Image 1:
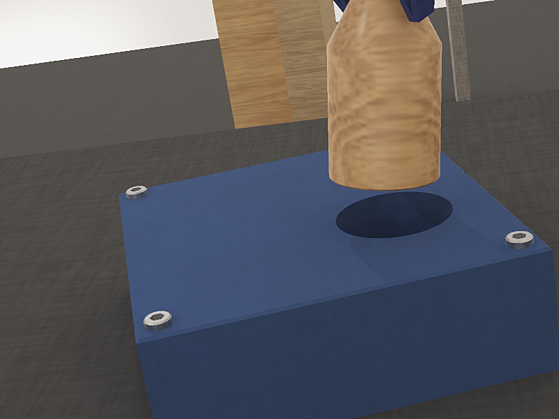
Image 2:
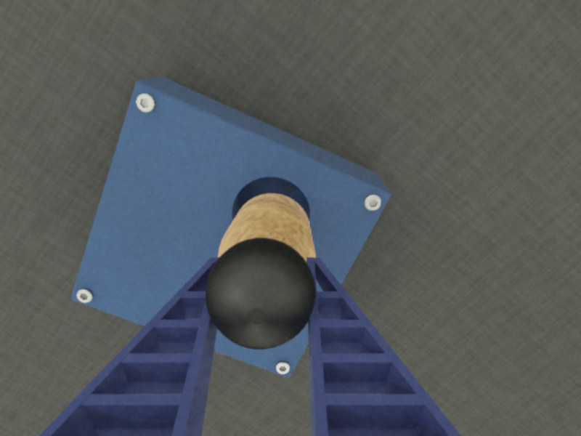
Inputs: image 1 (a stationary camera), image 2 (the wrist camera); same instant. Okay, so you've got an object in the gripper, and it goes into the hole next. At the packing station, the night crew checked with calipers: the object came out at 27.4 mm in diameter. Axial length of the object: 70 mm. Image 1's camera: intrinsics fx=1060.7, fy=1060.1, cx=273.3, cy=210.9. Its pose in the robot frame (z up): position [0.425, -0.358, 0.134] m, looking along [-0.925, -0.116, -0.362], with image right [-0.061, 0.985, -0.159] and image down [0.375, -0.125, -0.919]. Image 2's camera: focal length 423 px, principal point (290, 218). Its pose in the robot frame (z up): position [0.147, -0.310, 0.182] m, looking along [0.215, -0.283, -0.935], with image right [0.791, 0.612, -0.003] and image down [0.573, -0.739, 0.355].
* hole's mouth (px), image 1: (393, 213)
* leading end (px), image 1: (384, 176)
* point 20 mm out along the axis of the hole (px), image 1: (384, 139)
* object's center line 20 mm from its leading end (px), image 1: (384, 97)
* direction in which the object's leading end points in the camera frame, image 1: [0.03, 0.96, 0.29]
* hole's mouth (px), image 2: (271, 214)
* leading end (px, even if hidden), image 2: (271, 231)
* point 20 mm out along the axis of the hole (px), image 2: (268, 235)
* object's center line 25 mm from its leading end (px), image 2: (268, 251)
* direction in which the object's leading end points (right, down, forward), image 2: [0.00, -0.21, 0.98]
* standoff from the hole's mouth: 11.0 mm
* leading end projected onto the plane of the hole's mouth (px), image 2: (273, 219)
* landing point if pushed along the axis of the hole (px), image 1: (389, 217)
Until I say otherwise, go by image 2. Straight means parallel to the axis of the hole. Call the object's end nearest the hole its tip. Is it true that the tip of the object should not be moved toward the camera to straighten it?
No
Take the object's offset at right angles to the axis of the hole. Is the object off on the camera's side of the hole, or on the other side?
the other side
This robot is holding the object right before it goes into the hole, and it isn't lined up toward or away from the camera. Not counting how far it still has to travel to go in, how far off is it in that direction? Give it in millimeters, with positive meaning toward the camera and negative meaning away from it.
-2.0 mm
